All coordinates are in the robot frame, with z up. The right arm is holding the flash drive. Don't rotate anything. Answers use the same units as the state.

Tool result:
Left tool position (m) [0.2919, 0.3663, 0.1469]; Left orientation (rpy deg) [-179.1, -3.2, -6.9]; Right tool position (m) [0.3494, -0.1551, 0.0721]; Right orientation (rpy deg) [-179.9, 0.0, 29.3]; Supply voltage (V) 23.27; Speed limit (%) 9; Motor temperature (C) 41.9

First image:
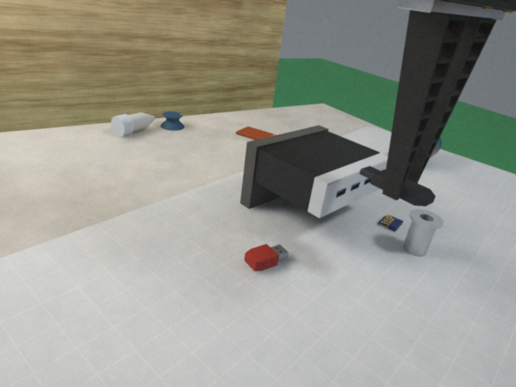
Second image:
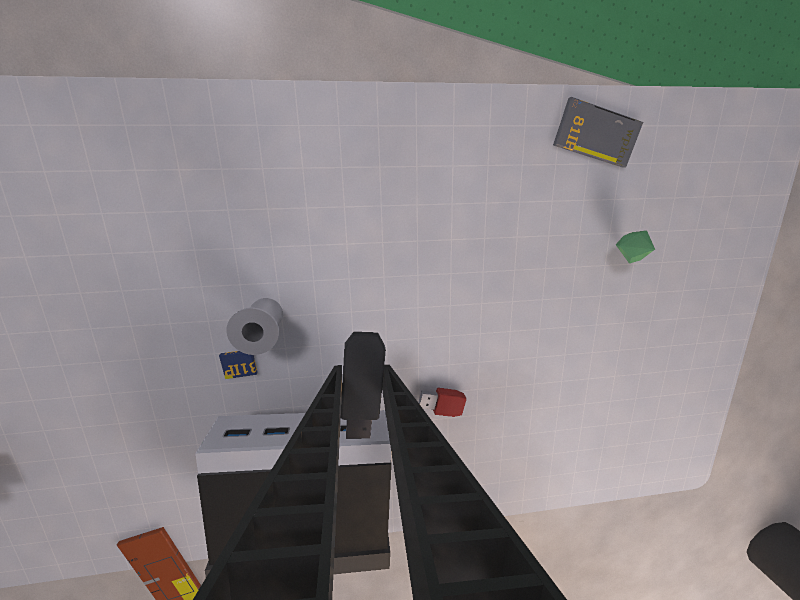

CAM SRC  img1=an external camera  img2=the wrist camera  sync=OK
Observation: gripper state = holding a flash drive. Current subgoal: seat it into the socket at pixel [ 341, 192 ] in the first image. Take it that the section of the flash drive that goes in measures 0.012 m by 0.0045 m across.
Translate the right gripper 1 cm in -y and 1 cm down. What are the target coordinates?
[0.3494, -0.1651, 0.0621]
